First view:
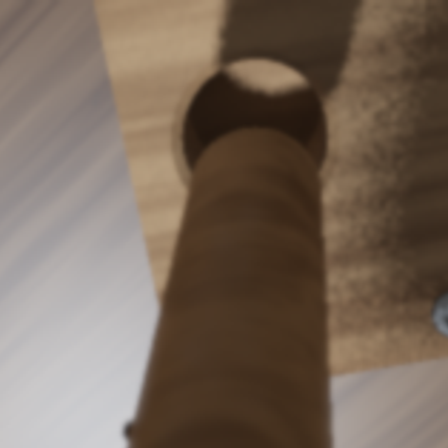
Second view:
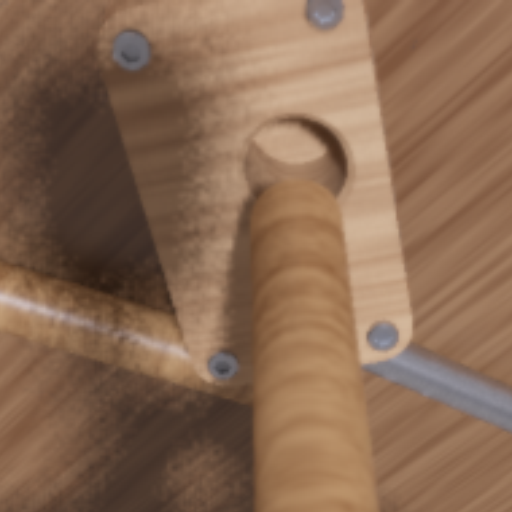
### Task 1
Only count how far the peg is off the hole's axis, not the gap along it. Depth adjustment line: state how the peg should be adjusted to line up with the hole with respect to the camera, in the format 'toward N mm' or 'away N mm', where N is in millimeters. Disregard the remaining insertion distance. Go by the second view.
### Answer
away 1.3 mm

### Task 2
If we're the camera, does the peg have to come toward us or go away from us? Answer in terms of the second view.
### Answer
away from us

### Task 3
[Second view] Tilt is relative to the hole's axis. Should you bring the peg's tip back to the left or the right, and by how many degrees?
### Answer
The right, 2°
